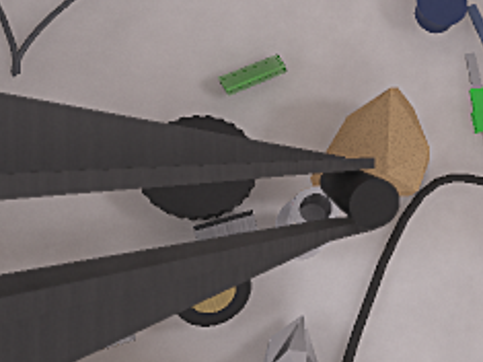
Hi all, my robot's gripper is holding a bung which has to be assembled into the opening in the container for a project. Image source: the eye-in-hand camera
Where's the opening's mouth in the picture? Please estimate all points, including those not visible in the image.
(316, 208)
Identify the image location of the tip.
(336, 180)
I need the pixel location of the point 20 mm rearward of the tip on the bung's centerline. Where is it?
(358, 193)
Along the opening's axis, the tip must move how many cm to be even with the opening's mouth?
Can't tell exactly from nearly end-on: roughly 6.4 to 8.9 cm. A look from the side would help.
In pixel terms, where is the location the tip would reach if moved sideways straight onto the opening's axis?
(330, 180)
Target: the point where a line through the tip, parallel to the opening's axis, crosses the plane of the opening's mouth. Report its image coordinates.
(320, 208)
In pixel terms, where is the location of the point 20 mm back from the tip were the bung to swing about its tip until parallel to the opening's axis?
(344, 168)
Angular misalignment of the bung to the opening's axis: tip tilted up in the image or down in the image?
up
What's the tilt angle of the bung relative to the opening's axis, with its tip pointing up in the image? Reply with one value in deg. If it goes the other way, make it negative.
17
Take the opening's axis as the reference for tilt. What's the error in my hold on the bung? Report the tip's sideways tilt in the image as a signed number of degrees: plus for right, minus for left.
-12°
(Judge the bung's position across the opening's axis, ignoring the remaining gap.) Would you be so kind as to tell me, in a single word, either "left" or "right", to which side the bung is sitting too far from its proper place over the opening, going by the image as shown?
right
